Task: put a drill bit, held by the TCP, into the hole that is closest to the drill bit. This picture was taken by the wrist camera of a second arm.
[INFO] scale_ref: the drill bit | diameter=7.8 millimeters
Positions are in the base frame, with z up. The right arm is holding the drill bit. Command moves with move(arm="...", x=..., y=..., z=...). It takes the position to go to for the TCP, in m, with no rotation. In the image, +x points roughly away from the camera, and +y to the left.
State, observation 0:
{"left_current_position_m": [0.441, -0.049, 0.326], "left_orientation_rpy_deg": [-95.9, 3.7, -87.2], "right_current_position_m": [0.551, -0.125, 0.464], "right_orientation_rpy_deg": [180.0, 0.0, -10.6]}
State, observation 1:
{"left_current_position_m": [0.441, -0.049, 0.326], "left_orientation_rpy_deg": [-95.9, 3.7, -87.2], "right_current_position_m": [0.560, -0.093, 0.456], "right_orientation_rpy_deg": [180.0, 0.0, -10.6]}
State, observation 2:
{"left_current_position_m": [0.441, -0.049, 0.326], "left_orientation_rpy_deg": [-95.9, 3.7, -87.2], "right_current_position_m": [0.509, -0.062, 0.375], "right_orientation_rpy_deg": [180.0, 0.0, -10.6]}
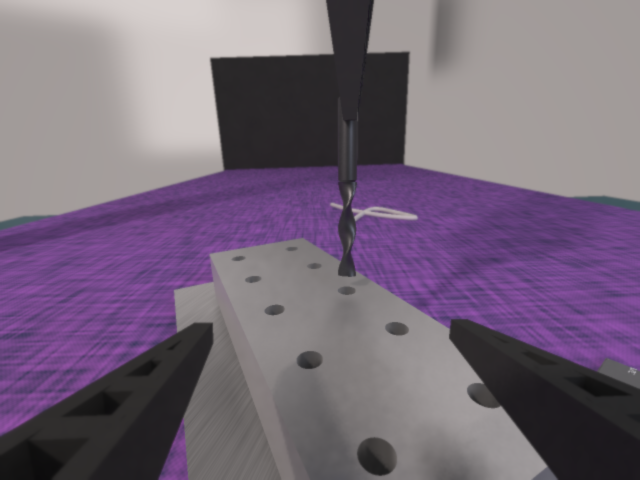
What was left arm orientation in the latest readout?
[-95.9, 3.7, -87.2]

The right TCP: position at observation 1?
[0.560, -0.093, 0.456]
